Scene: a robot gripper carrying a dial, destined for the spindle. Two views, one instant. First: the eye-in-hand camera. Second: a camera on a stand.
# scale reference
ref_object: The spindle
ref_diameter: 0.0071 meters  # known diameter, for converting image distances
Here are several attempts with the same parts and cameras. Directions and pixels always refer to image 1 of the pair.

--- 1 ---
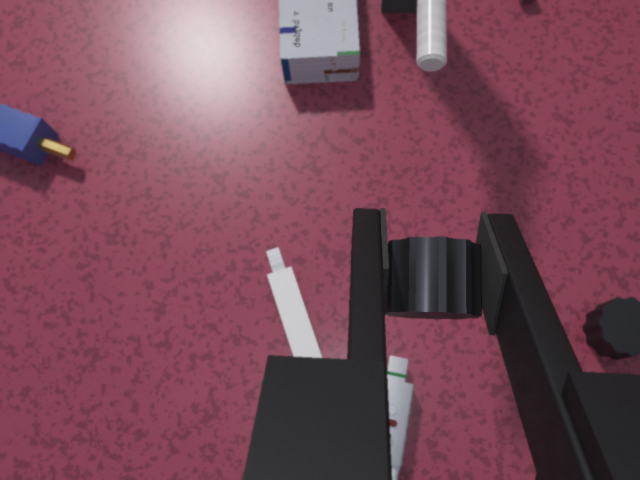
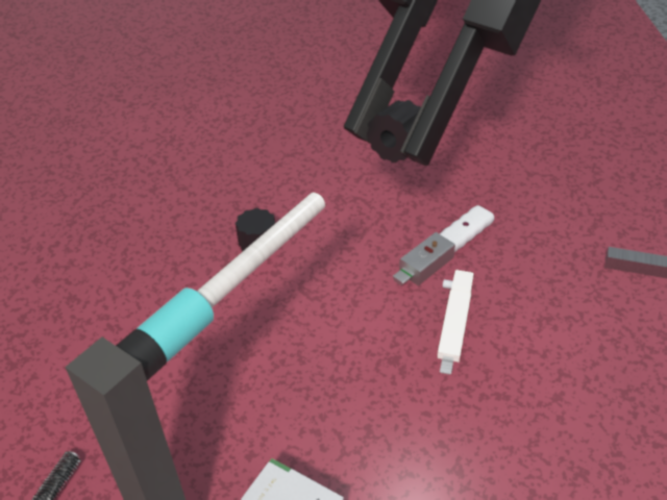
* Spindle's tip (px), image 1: (431, 65)

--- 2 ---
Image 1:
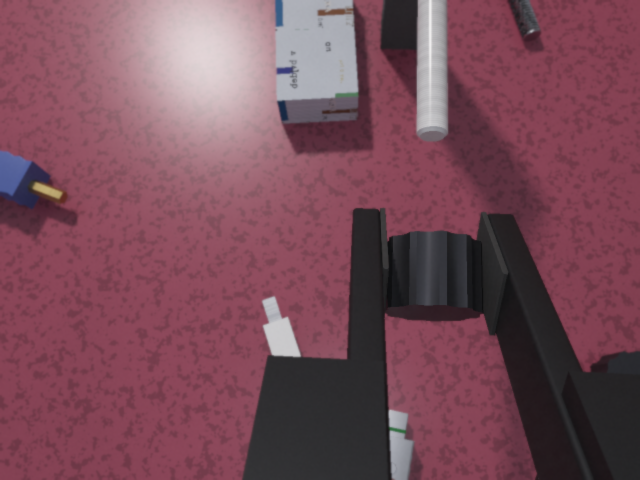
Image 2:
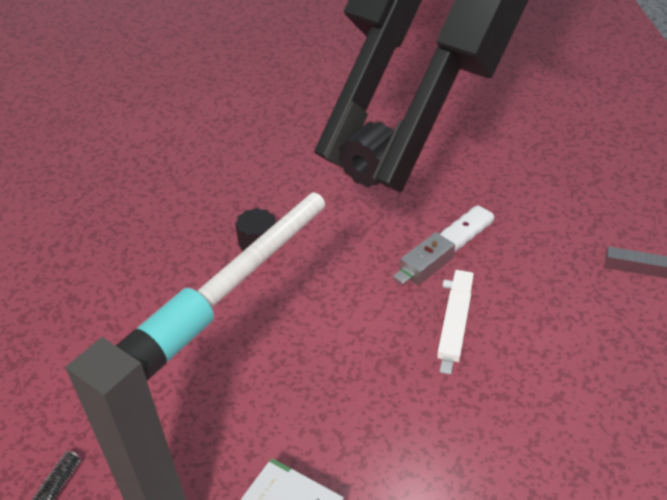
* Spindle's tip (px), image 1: (432, 136)

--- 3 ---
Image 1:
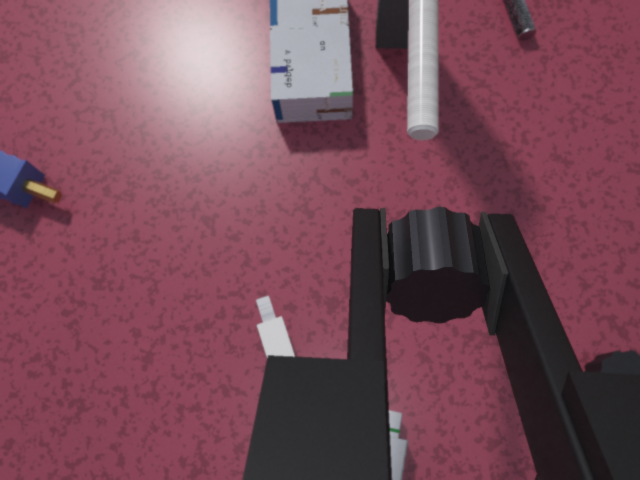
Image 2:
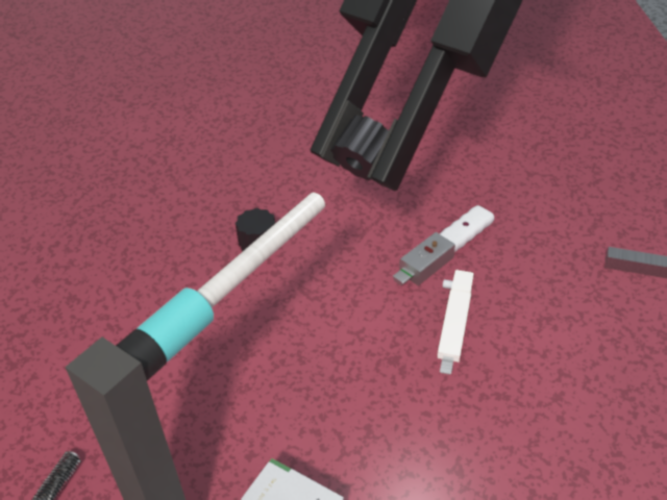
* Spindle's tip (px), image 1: (422, 134)

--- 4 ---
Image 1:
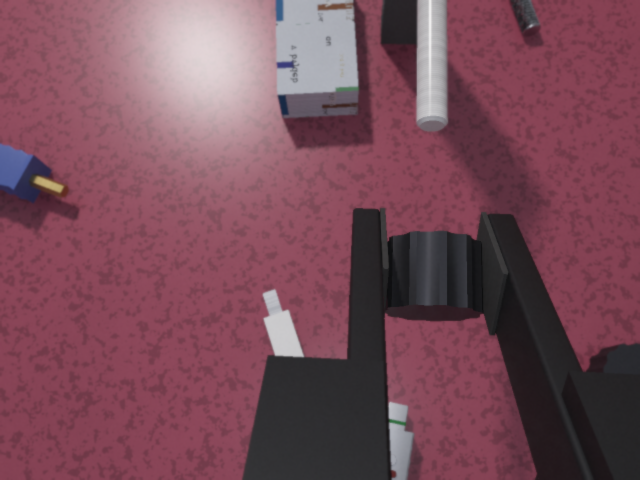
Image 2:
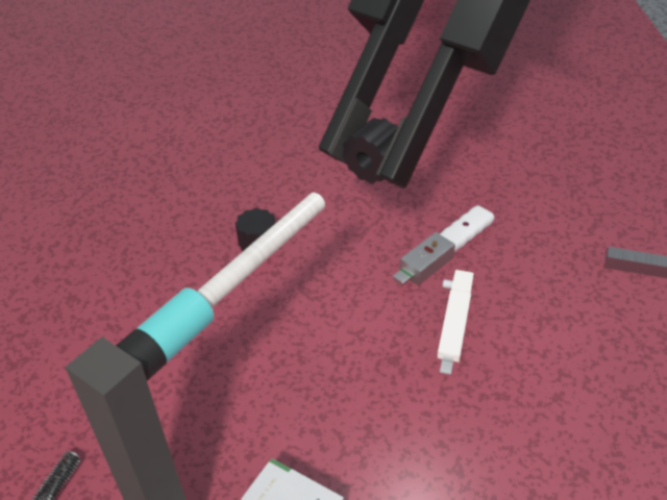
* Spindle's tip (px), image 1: (432, 126)
